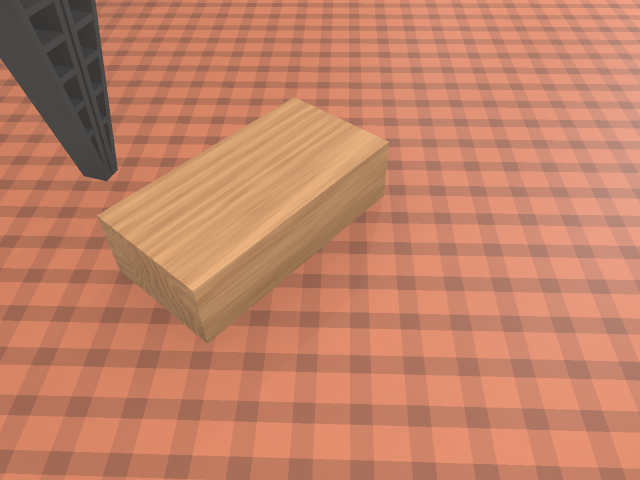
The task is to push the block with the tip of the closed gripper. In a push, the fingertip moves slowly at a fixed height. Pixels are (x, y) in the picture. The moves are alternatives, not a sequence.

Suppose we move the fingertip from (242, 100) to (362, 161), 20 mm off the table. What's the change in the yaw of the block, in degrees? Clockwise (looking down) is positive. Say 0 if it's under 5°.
38

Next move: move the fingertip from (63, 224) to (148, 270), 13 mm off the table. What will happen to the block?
It slides, and turns counterclockwise by about 15° (seen from above).

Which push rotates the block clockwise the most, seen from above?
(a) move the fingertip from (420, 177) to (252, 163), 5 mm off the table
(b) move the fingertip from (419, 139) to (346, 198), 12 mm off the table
(b)

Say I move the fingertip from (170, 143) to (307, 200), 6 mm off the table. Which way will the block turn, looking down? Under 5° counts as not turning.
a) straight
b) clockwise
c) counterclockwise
b

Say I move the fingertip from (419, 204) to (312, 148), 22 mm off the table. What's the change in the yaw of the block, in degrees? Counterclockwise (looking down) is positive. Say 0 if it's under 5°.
28

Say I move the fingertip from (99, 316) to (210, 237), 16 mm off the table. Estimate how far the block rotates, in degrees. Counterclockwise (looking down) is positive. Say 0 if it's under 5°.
0

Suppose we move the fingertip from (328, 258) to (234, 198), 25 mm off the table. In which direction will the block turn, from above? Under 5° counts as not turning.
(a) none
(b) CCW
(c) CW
c

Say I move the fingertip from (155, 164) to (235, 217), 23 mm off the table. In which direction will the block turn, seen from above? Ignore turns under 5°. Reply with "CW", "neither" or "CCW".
CCW

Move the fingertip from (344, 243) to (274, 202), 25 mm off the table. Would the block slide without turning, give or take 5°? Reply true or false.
true

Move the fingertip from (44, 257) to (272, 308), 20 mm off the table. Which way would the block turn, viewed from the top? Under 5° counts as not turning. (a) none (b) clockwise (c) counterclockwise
c

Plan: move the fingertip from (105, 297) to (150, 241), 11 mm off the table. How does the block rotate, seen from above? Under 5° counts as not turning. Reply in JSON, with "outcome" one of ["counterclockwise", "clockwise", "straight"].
{"outcome": "clockwise"}
